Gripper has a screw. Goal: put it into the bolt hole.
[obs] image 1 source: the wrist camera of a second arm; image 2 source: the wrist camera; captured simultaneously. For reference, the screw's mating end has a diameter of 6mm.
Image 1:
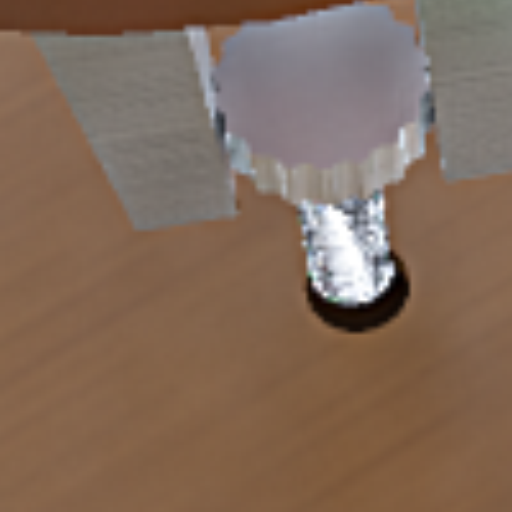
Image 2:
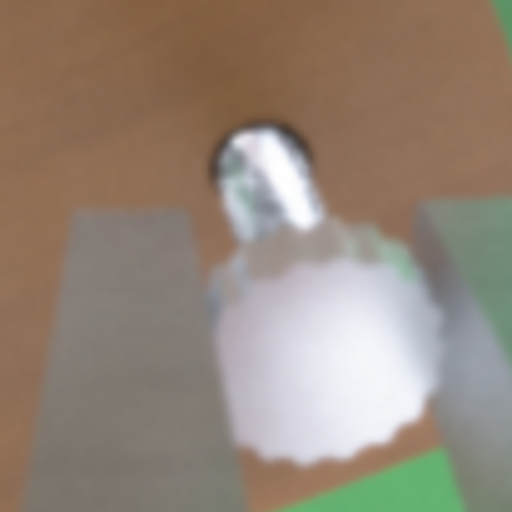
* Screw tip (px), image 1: (351, 271)
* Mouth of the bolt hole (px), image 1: (357, 286)
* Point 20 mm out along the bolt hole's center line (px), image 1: (330, 144)
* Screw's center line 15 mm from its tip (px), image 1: (332, 154)
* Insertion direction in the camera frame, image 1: [-0.03, 0.45, 0.89]
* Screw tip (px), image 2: (259, 166)
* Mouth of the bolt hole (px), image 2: (261, 166)
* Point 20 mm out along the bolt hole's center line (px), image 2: (306, 343)
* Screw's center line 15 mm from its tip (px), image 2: (297, 282)
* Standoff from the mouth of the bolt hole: 1 mm
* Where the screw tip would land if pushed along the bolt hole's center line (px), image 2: (257, 158)
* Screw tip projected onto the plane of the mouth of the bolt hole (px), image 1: (352, 278)

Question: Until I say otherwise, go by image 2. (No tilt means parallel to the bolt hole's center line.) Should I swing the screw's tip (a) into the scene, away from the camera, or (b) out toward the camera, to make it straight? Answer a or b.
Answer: b

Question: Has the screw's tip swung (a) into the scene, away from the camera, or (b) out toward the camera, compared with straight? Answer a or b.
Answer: a

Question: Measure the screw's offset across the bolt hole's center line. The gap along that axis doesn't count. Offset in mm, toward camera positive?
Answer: 1 mm

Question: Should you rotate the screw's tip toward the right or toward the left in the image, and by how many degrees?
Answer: Toward the right, 2°

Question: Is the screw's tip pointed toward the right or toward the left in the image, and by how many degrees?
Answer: Toward the left, 2°
